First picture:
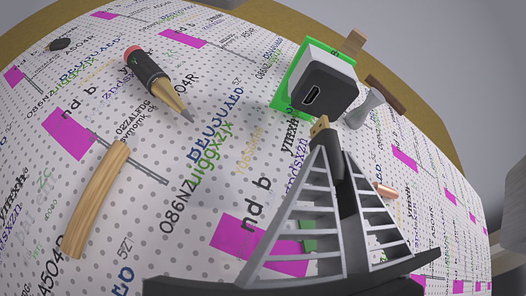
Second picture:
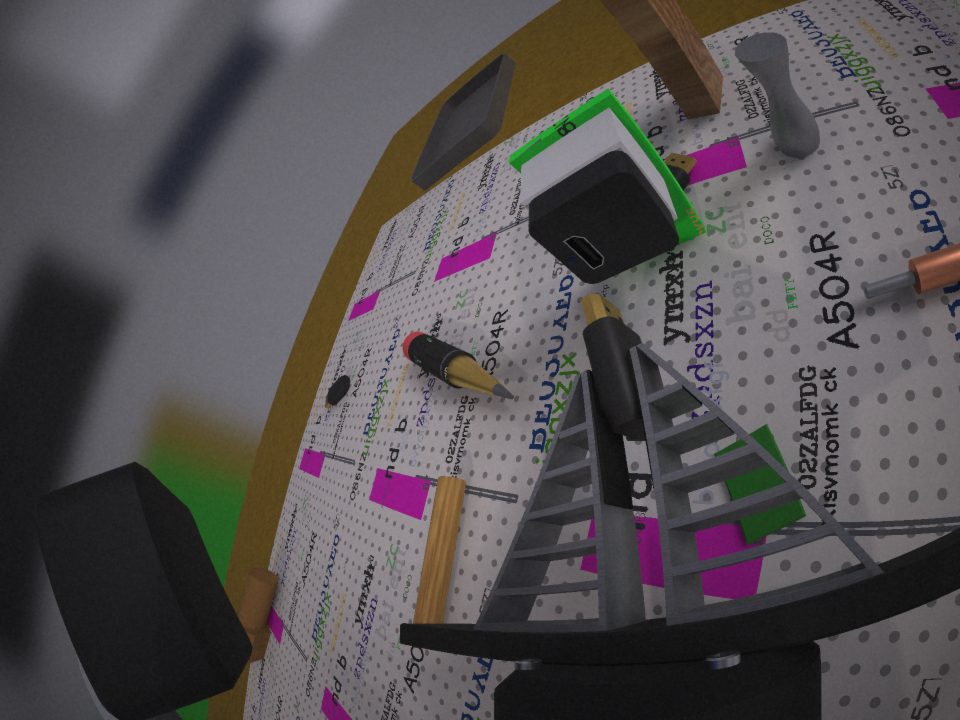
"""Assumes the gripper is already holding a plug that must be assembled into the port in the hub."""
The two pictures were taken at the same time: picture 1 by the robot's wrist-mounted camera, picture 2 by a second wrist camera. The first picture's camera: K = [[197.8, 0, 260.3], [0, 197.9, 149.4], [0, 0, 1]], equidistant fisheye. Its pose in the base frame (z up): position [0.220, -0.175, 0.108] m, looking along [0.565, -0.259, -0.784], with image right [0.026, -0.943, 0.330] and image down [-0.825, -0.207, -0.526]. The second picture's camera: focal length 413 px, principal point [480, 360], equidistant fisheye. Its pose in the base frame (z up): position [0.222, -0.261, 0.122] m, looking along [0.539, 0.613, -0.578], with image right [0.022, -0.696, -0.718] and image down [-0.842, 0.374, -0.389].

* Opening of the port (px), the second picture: [586, 251]
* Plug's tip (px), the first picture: [319, 122]
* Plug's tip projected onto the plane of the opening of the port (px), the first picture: [316, 98]
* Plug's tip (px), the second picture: [602, 305]
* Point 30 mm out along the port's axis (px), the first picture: [315, 134]
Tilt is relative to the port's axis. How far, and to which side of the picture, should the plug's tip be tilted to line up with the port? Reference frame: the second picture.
10° to the right
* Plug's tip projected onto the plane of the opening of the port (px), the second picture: [596, 247]
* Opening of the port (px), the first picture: [311, 96]
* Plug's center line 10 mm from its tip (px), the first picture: [322, 139]
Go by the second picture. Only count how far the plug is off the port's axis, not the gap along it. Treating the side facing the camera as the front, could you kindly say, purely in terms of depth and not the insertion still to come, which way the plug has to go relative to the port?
Toward the back
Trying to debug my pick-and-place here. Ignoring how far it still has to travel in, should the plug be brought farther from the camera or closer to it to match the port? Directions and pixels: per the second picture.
Farther
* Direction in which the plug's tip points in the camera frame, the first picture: [-0.01, -0.88, 0.48]
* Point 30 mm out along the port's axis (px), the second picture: [594, 340]
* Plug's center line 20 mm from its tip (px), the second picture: [623, 374]
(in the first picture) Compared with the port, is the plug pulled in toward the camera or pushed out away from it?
Pushed out
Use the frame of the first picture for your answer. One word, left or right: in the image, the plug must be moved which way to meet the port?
left
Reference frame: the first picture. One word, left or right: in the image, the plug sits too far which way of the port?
right
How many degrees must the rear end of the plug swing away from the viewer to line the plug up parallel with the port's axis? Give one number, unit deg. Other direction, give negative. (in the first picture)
-9
